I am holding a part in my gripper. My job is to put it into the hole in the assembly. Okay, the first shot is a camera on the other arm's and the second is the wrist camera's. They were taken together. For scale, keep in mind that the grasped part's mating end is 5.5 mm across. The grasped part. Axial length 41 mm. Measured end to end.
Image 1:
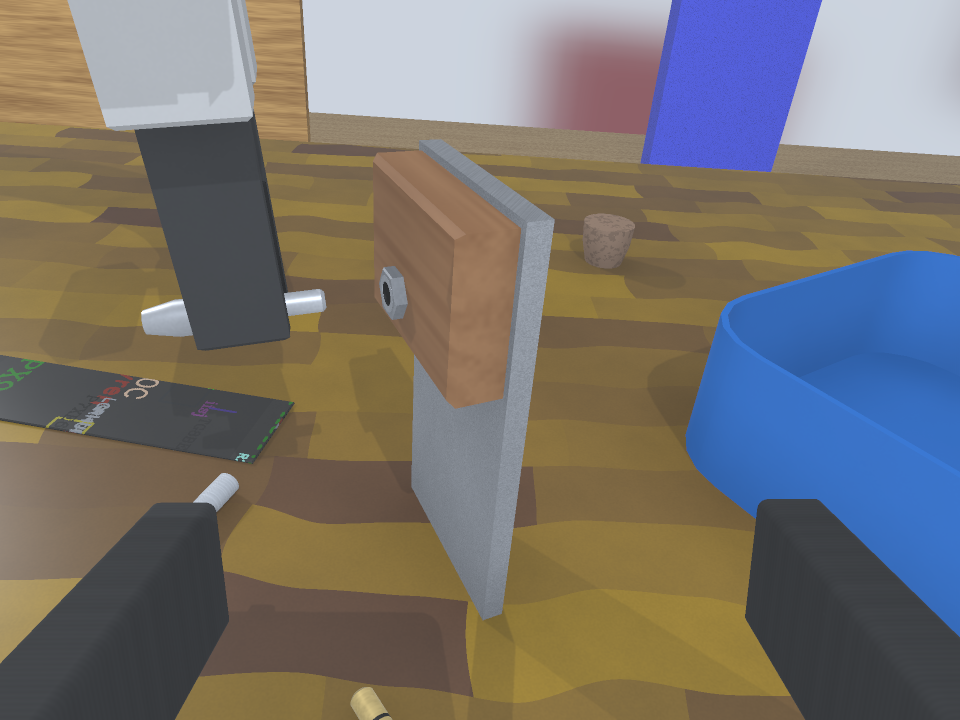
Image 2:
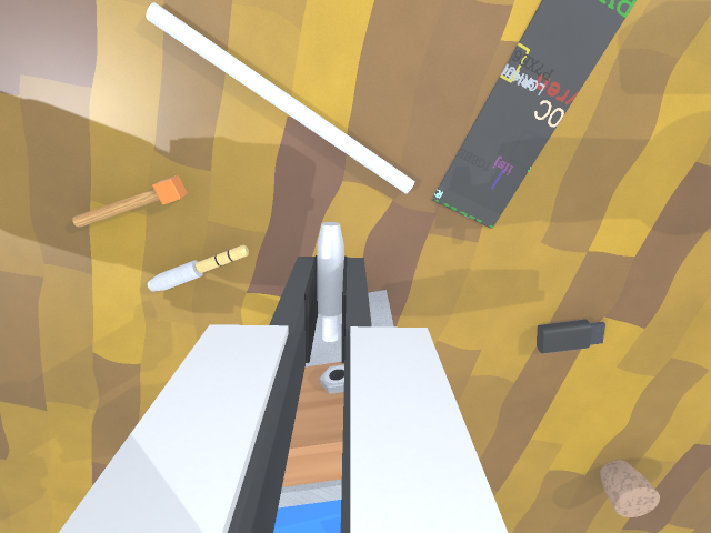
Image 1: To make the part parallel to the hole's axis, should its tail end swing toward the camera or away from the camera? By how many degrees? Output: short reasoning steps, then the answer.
If it were straight, the part would be seen about 79° from end-on
It's seen about 90° from end-on
Its tail end leans 90 - 79 = 11° away from the camera, so its tip points toward the camera
Answer: Toward, 11°
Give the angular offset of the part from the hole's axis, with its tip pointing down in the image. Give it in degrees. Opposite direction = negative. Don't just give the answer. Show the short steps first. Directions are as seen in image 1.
Tip at (325, 299)
30 mm back along its center line: (194, 316)
If it were straight, that would be at (191, 318)
The difference has a component of 1.6 px up in the image
At about 4.43 px/mm, that's 1.6 / 4.43 = 0.4 mm
Its tail end leans asin(0.4 / 30) = 1° that way, so its tip points down in the image
Answer: +1
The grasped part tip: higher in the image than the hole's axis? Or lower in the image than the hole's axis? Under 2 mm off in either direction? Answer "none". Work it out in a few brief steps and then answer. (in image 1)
Tip at (325, 299), hole at (386, 293)
Gap along the axis ≈ 15.3 mm
Pushed straight in, it lands at (386, 291)
Its miss has a component of 2.5 px up in the image
Scale that way ≈ 4.04 px/mm
Offset = 2.5 / 4.04 = 0.6 mm
Answer: none
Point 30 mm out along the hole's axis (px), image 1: (262, 311)
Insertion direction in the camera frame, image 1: [0.90, -0.17, 0.39]
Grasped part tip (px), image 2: (330, 340)
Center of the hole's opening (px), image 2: (337, 374)
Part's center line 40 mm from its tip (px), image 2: (330, 225)
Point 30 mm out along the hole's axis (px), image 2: (321, 302)
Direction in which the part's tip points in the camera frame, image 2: [-0.03, 0.95, 0.31]
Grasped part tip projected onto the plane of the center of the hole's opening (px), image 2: (338, 375)
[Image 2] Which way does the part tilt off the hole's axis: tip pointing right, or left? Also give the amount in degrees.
Left, 11°
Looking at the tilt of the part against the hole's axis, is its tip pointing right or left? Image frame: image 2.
Left
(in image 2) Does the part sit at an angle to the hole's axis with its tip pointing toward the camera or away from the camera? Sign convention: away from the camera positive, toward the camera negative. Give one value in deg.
-3
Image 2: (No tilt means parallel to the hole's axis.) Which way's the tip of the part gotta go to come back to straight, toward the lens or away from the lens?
Away
